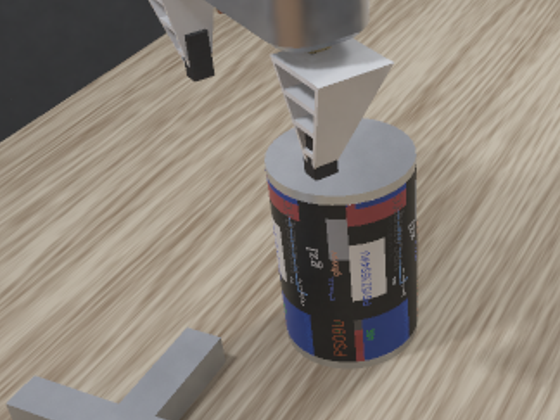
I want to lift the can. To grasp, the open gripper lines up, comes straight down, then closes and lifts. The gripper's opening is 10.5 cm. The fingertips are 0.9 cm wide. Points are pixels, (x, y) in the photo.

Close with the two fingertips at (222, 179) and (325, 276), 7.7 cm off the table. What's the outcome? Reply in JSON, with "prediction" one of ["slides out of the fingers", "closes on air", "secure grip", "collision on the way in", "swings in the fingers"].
{"prediction": "slides out of the fingers"}
